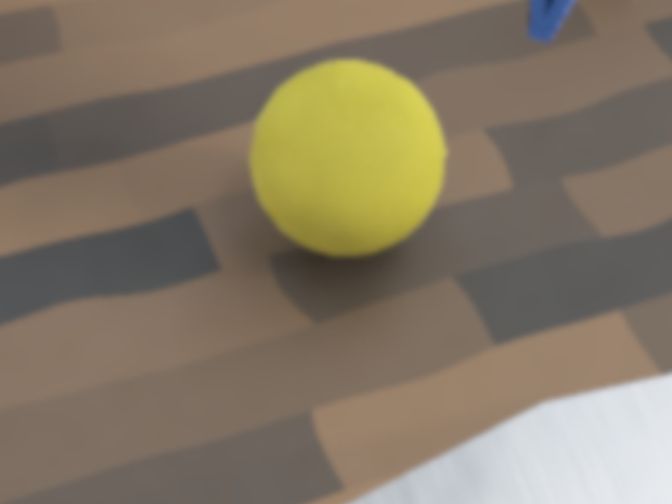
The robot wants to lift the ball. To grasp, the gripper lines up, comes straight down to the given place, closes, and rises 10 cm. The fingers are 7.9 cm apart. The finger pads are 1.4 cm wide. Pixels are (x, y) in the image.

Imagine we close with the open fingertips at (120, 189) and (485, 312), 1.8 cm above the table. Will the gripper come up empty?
Yes
